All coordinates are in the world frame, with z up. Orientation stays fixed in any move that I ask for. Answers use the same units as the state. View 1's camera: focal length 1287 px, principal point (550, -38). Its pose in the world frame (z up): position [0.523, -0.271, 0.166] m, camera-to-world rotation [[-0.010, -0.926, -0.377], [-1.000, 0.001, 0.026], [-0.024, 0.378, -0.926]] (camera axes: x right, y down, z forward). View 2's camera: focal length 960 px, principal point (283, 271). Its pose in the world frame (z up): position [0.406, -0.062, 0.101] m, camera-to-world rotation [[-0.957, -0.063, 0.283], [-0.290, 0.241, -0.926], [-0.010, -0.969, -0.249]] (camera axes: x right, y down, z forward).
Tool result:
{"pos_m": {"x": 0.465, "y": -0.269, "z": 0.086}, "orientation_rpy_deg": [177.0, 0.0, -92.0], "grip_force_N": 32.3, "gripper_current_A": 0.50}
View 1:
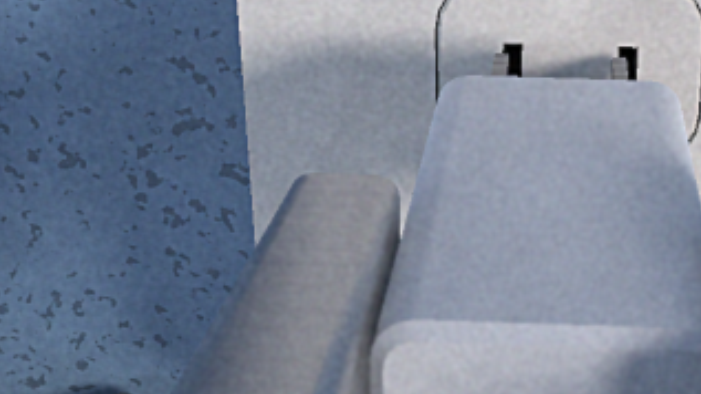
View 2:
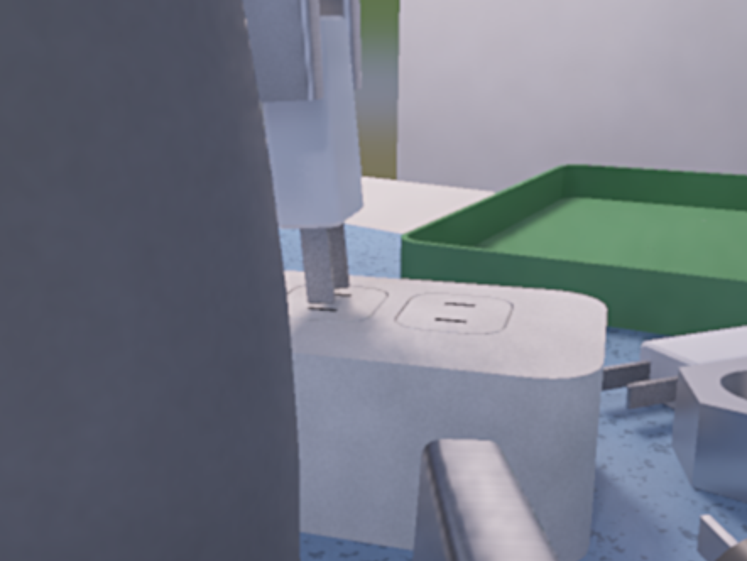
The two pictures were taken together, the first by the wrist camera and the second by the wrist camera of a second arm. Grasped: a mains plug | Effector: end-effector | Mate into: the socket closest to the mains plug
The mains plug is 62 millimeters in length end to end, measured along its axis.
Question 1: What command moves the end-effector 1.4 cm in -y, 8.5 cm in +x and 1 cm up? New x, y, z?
{"x": 0.550, "y": -0.283, "z": 0.096}
